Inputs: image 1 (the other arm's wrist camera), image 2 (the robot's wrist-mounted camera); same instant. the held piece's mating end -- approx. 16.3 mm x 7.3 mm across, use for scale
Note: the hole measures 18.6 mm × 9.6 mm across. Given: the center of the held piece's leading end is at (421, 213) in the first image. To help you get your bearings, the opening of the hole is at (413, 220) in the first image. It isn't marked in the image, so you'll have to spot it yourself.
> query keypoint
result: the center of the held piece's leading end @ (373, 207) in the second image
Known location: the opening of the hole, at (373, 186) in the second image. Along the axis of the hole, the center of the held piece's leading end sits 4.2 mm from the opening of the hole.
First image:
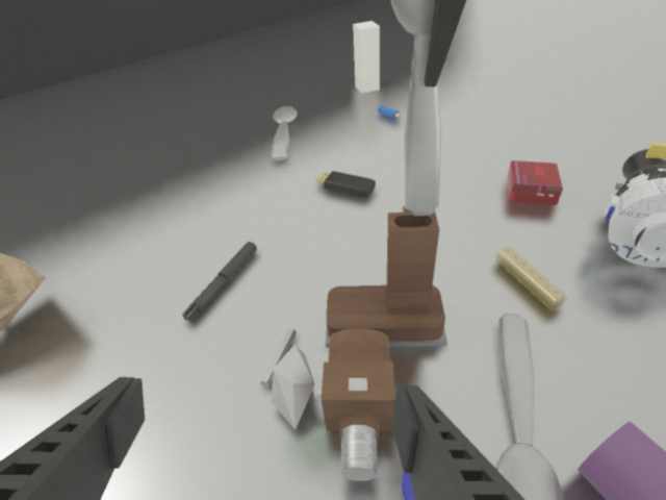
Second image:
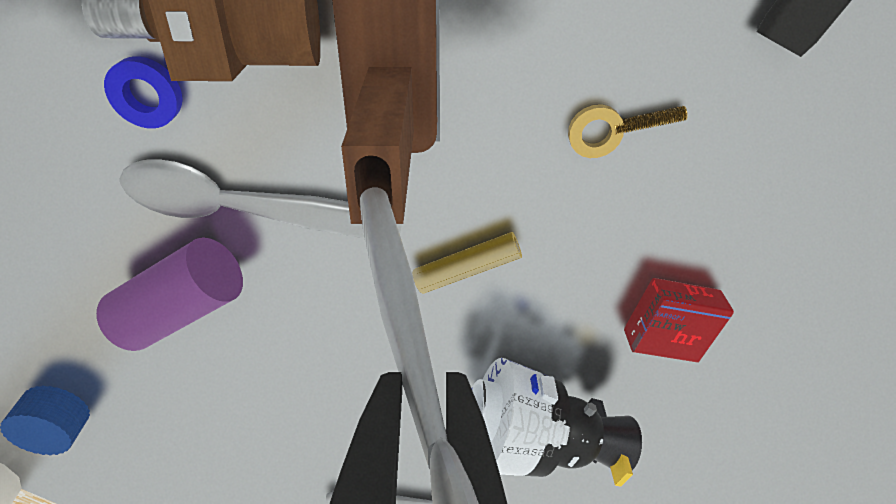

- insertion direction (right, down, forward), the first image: [0.07, 0.74, 0.67]
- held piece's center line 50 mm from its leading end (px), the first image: (423, 107)
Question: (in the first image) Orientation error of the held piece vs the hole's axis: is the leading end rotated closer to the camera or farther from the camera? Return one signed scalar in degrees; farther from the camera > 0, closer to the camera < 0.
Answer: -13
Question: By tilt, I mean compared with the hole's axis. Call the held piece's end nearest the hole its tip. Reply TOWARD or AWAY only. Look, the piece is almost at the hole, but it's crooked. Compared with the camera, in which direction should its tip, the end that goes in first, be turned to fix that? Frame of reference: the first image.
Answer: AWAY
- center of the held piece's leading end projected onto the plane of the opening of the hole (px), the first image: (421, 220)
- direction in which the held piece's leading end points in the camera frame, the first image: [0.09, 0.87, 0.48]
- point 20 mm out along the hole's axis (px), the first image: (415, 186)
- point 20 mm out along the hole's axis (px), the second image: (364, 228)
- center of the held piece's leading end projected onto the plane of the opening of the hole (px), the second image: (375, 199)
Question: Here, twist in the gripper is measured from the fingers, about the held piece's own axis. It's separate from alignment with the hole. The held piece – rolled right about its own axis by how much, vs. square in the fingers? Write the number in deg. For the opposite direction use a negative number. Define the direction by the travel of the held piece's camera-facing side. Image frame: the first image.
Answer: 0
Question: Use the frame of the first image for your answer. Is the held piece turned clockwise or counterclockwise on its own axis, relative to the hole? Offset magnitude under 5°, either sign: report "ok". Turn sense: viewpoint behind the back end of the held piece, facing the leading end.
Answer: ok
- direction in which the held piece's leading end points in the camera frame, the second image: [-0.23, -0.56, 0.80]
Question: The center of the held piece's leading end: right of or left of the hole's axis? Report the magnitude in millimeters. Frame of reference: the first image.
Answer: right, 3.9 mm
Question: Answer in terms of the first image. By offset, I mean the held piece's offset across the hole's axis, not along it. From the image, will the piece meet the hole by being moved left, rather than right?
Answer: Yes
